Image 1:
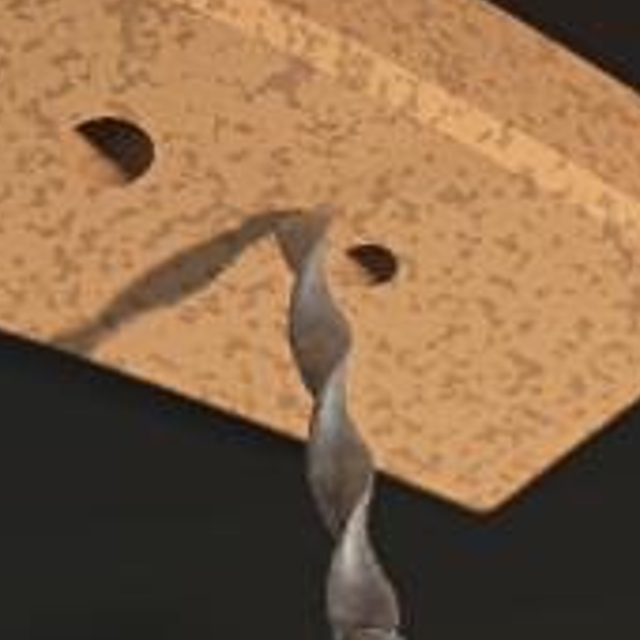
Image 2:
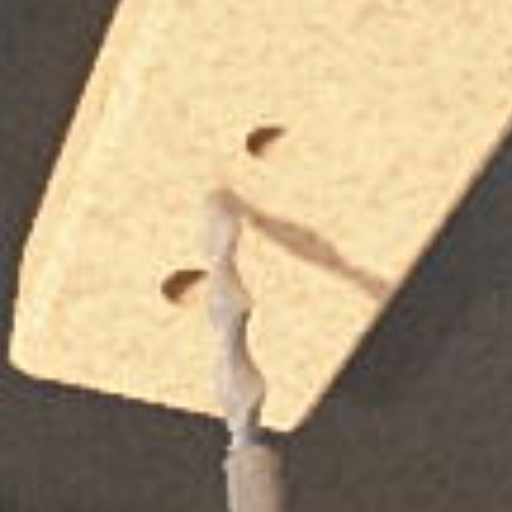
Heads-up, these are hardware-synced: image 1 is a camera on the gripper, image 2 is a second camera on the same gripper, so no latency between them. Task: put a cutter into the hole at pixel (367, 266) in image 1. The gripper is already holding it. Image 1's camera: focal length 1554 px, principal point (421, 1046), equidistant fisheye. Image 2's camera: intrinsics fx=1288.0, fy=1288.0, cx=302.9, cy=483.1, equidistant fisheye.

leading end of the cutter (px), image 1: (302, 222)
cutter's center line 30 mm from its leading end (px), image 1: (363, 615)
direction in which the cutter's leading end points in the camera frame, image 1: [-0.15, -0.97, 0.18]
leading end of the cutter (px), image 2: (217, 202)
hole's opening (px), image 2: (269, 143)
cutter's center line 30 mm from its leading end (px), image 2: (250, 443)
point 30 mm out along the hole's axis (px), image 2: (280, 411)
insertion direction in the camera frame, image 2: [-0.04, -0.82, 0.56]
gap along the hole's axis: 1.6 mm
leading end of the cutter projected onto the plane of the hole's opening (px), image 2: (217, 190)
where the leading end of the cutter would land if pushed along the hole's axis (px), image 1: (302, 206)
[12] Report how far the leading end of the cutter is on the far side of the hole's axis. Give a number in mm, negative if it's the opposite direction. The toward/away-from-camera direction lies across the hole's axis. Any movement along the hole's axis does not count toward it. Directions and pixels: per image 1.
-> -6.0
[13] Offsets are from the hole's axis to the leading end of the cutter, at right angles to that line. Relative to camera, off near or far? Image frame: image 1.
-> Near
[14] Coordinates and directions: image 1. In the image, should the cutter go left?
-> No
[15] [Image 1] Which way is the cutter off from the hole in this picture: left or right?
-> left
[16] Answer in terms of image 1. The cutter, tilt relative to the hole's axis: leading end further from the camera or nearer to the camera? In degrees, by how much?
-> nearer, 6°
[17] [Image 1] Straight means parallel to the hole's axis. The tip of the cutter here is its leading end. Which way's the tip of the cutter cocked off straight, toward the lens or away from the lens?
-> Toward
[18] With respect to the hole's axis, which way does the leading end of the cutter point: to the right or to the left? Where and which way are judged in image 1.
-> left
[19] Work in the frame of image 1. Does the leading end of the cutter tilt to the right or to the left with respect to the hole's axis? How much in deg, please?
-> left, 5°
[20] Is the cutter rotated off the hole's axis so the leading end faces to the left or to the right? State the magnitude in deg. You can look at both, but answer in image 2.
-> left, 5°
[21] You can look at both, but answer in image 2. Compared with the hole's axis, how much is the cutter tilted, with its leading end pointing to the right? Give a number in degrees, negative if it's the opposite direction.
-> -5
